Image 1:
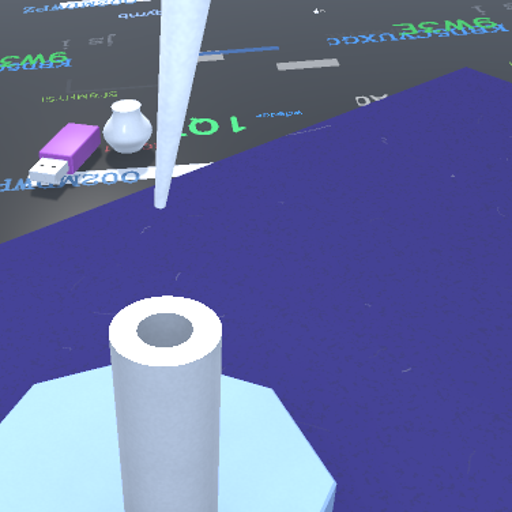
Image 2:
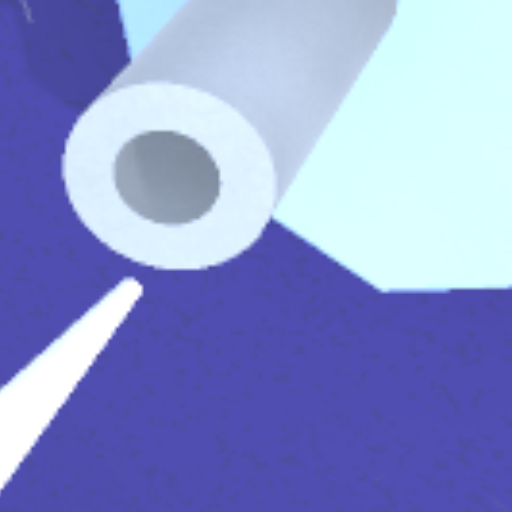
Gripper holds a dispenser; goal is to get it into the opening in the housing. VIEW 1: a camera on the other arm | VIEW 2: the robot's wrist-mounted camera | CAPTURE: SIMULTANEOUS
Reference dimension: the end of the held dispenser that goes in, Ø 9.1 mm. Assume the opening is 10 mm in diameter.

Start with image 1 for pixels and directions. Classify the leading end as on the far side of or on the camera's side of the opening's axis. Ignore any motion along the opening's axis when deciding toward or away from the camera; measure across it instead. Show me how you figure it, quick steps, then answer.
Image 1: leading end at x=159, y=205, opening at x=164, y=329
Image 2: leading end at x=131, y=287, opening at x=165, y=178
Let g be the gap along the axis, d the offset away from image 1's camera, and s the offset to the right in image 1
s ≈ -0.1 mm
In image 1 it looks 20.1 mm out along the axis: 0.78 g + 0.62 d = 20.1
In image 2 it looks 3.2 mm across the axis (right is positive): 0.91 d + 0.42 s = 3.2
Solving: g = 22.9 mm, d = 3.6 mm
Answer: Far side
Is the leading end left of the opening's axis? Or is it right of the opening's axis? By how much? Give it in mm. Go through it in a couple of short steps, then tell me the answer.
Leading end at x=159, y=205, opening at x=164, y=329
Gap along the axis ≈ 22.8 mm
Pushed straight in, it lands at x=163, y=317
Its miss has a component of 0.7 px left
Scale that way ≈ 5.67 px/mm
Offset = 0.7 / 5.67 = 0.1 mm
Answer: Left, 0.1 mm
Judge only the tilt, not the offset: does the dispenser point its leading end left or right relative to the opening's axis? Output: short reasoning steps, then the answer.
Leading end at x=159, y=205
30 mm back along its center line: x=182, y=26
If it were straight, that would be at x=153, y=15
The difference has a component of 28.3 px right
At about 7.37 px/mm, that's 28.3 / 7.37 = 3.8 mm
Its tail end leans asin(3.8 / 30) = 7° that way, so its leading end points left
Answer: Left
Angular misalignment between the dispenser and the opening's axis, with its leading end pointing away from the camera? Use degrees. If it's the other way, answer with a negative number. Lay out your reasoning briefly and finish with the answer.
If it were straight, the dispenser would be seen about 60° from end-on
It's seen about 53° from end-on
Its tail end leans 60 - 53 = 7° towards the camera, so its leading end points away from the camera
Answer: 7
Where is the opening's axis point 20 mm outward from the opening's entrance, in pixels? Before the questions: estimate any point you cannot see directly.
x=161, y=232
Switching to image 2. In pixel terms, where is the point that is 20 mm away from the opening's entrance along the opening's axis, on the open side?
x=99, y=264
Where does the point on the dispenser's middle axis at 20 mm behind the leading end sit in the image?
x=18, y=412
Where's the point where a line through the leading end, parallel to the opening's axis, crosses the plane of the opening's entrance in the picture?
x=205, y=184
